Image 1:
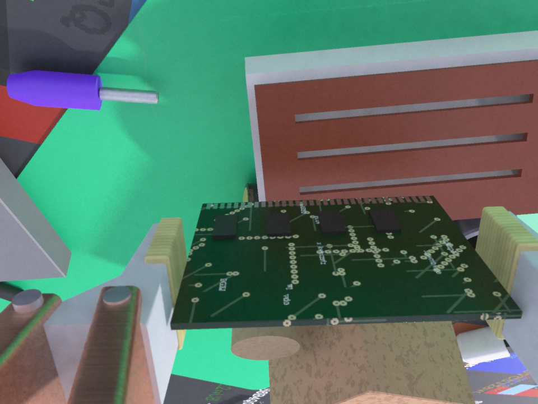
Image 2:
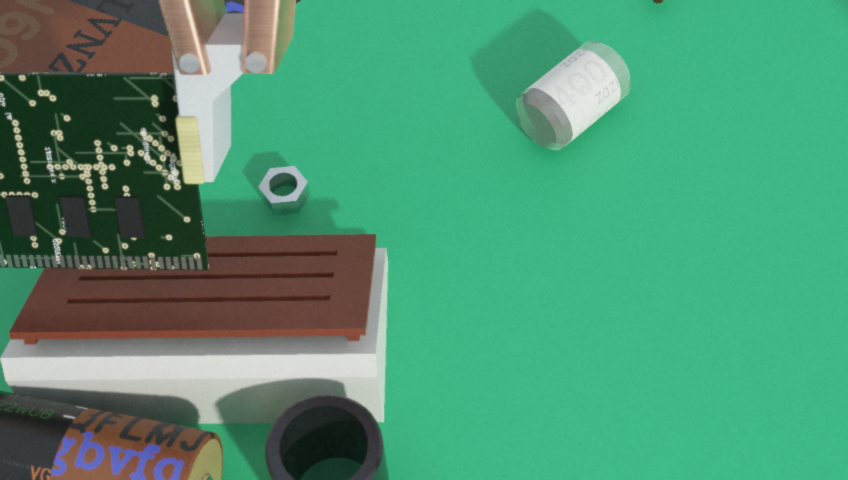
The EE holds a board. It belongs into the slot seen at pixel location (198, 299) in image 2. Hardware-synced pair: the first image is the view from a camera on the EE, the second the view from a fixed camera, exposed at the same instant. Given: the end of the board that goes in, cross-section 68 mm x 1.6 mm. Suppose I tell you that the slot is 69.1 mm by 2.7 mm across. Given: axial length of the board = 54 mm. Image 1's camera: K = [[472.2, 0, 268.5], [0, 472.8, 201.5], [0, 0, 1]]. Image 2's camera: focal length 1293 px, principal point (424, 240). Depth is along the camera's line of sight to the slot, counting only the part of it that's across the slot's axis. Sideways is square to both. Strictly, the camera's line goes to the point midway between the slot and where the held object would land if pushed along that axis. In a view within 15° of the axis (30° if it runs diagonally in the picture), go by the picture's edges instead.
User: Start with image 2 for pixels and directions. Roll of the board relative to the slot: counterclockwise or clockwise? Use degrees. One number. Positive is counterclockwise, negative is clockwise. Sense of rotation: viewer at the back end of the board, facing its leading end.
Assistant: -3
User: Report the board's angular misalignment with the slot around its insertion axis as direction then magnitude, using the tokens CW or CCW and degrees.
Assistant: CW 3
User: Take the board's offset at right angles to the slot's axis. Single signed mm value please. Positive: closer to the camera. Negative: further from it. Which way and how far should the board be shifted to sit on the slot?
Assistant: 9.2
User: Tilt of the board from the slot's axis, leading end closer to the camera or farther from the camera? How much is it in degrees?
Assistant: 0 degrees
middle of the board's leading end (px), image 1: (317, 201)
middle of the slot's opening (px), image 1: (409, 182)
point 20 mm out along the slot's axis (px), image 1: (430, 210)
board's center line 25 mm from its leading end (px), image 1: (327, 245)
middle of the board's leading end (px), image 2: (79, 267)
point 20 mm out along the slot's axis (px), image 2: (189, 232)
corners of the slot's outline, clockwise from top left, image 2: (69, 298), (329, 294), (328, 300), (66, 303)
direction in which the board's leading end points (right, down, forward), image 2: [0.03, 0.87, 0.49]
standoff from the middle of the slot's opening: 9.8 mm
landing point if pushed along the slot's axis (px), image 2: (85, 299)
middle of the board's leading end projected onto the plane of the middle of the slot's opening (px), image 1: (314, 188)
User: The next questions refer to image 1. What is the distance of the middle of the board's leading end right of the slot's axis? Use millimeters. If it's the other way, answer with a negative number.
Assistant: -27.5
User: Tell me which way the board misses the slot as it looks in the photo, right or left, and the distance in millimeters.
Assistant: Left, 27.5 millimeters
